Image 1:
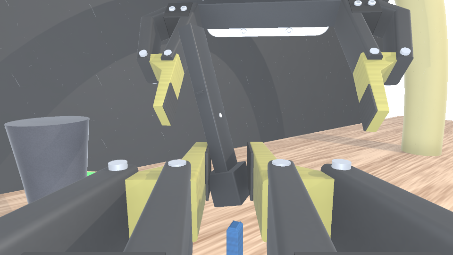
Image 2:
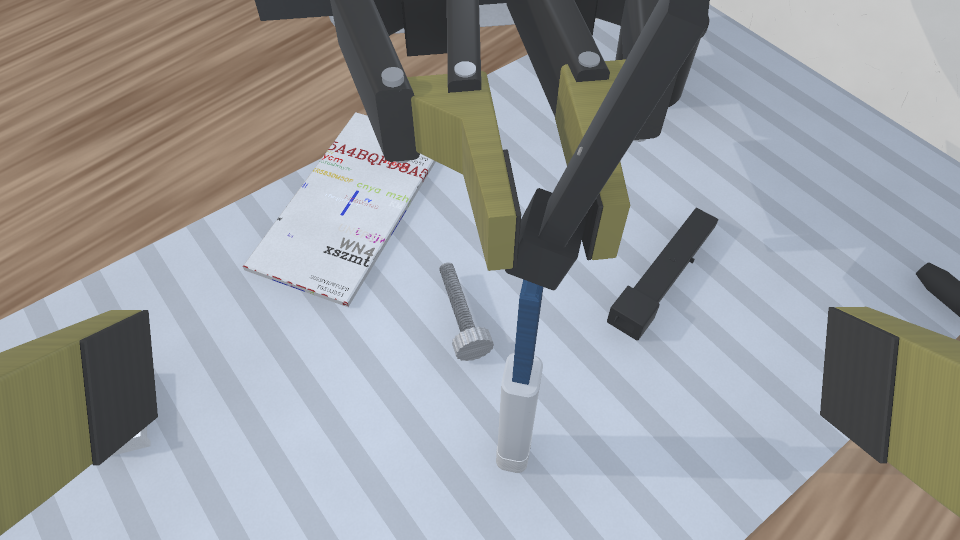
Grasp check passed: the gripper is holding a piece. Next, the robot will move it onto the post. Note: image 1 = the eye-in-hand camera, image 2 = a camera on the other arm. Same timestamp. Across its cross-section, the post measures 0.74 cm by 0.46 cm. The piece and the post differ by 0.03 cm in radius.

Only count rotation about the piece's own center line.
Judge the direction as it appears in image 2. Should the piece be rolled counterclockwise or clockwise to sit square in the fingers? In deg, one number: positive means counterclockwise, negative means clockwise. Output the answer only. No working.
23

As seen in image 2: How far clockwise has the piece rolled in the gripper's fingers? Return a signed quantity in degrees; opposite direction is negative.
23

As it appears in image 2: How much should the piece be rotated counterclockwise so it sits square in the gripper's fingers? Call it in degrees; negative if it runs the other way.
23
